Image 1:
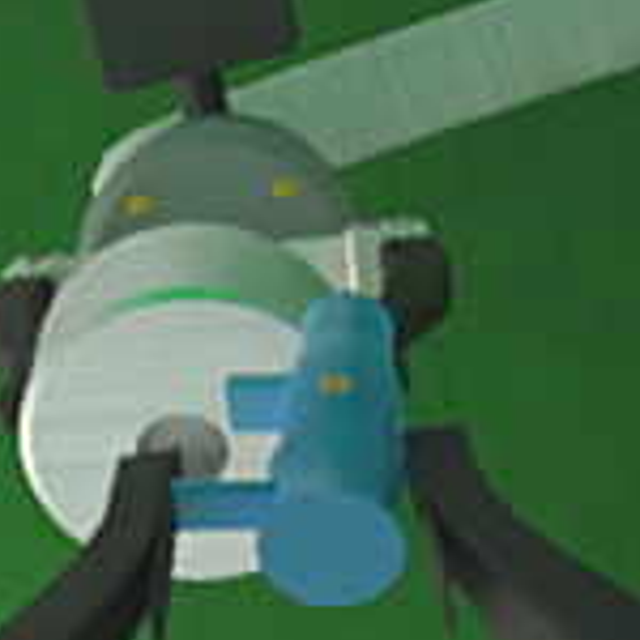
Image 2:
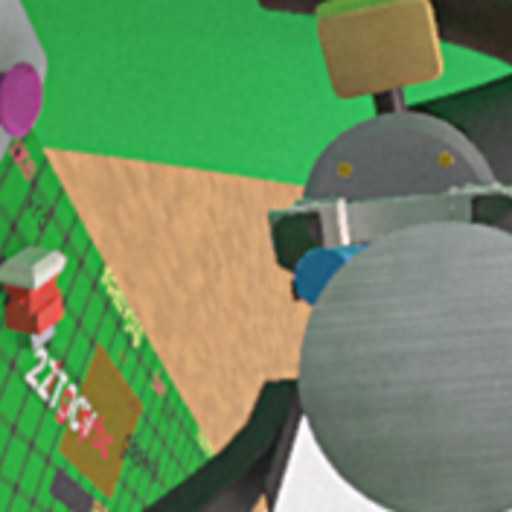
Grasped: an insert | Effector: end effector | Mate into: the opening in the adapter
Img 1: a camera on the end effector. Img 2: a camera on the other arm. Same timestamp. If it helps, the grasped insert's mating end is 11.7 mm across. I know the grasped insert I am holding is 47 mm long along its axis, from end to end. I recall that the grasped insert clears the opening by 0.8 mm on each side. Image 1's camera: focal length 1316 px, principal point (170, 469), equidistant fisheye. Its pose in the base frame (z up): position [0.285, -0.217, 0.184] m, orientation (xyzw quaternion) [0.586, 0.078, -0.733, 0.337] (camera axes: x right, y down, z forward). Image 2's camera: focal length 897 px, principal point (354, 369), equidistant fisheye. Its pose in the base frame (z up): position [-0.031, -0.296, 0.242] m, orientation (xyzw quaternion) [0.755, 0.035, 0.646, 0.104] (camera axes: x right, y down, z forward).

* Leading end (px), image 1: (348, 327)
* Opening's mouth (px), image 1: (182, 453)
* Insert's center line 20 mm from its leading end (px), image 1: (341, 409)
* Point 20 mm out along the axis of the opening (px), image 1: (178, 540)
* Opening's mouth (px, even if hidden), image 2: (460, 365)
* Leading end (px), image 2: (323, 278)
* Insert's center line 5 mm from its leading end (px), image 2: (329, 278)
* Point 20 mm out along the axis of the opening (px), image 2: (459, 356)
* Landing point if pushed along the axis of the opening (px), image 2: (321, 278)
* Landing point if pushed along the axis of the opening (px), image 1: (347, 322)

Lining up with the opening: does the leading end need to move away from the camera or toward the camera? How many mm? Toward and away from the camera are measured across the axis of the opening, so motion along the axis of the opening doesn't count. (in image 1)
19 mm away

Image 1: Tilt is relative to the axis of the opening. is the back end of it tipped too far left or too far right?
left

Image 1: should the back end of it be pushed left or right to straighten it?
right

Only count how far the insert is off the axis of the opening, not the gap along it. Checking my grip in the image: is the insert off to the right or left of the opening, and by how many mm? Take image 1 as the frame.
Right, 23 mm

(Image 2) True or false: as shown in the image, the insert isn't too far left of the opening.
False
